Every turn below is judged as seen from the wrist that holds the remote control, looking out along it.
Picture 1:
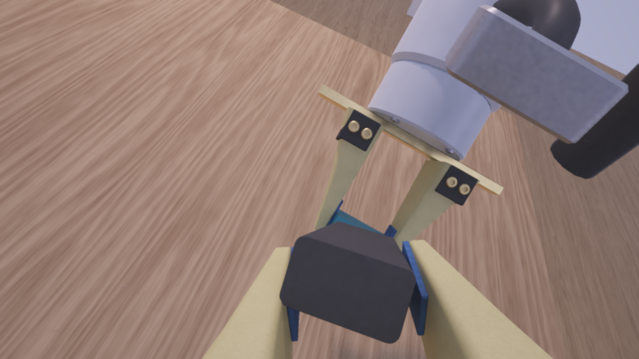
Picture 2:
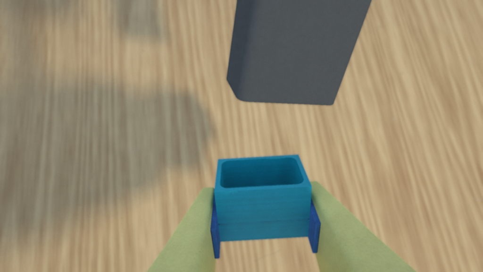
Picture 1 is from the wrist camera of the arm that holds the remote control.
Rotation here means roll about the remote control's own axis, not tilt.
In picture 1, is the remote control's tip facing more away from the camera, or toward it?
away
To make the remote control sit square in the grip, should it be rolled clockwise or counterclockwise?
counterclockwise
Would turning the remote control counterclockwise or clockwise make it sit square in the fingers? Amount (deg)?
20° counterclockwise
